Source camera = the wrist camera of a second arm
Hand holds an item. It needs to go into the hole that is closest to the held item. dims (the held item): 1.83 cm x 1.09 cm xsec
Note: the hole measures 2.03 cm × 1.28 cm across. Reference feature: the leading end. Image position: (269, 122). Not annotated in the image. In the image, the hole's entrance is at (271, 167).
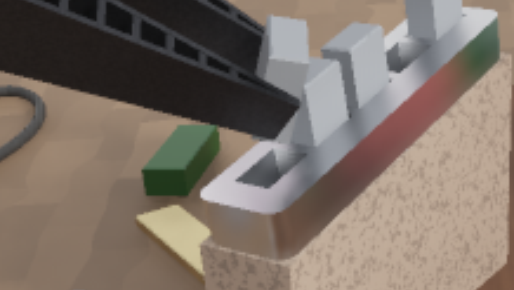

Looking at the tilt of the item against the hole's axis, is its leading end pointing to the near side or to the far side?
far side
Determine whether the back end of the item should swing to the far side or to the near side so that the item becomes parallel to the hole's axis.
far side
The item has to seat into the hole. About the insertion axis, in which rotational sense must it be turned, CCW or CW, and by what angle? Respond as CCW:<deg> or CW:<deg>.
CW:37
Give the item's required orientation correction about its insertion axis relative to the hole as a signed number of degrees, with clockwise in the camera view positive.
37°
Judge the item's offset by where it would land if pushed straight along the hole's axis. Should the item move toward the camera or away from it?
toward
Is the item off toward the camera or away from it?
away
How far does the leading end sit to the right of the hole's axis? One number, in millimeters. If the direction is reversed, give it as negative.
2.2
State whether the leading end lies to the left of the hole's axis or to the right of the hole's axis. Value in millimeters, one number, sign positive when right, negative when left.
2.2
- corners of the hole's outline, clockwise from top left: (233, 181), (273, 147), (308, 154), (268, 188)
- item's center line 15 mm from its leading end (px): (278, 80)
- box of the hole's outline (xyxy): [233, 147, 308, 188]
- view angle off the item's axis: 51°
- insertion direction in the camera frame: [0.17, 0.74, 0.65]
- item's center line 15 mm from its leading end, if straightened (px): (259, 73)
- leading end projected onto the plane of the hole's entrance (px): (277, 162)
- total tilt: 25°
